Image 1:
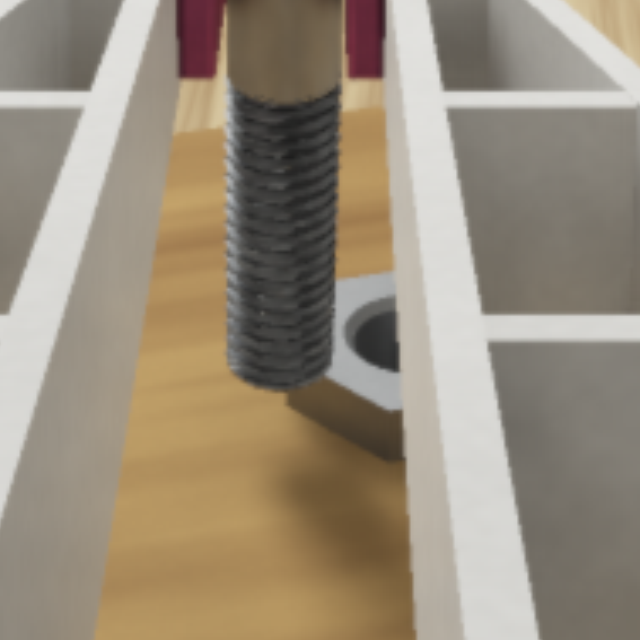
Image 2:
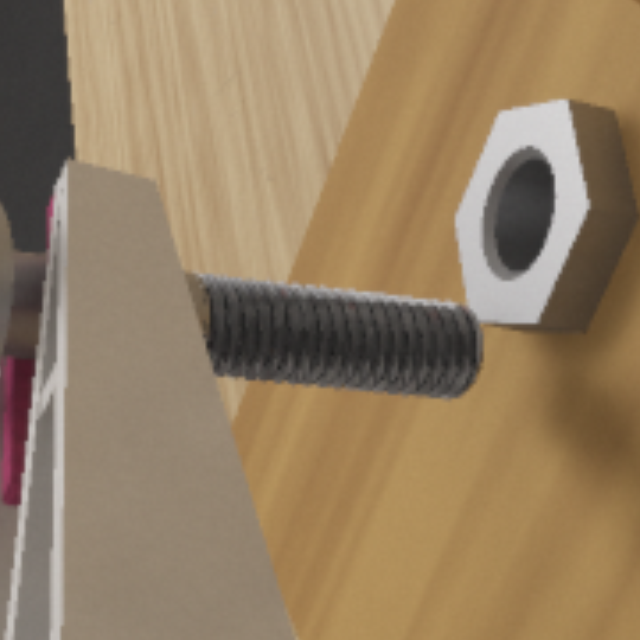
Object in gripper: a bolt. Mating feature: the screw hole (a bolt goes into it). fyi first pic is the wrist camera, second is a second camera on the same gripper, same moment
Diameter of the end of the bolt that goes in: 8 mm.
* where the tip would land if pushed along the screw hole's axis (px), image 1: (279, 380)
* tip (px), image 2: (458, 351)
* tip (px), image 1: (279, 358)

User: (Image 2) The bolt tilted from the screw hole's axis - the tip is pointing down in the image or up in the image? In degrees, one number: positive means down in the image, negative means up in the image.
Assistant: -3.4
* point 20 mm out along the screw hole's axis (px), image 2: (290, 165)
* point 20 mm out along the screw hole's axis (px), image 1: (422, 94)
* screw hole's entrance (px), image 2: (517, 213)
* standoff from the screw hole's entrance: 1.8 mm
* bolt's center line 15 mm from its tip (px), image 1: (282, 187)

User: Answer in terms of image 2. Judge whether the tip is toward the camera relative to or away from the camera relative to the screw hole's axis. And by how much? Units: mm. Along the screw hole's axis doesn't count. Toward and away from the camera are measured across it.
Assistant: away, 1.9 mm

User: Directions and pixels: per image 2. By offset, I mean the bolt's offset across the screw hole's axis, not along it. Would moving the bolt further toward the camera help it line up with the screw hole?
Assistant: Yes
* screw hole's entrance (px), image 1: (415, 333)

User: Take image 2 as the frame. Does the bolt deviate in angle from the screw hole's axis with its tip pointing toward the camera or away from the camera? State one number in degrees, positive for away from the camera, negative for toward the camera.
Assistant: +5.1

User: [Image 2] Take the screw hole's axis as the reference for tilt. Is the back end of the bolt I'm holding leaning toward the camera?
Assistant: Yes.
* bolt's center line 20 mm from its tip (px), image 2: (237, 328)
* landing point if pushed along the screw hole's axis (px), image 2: (477, 355)
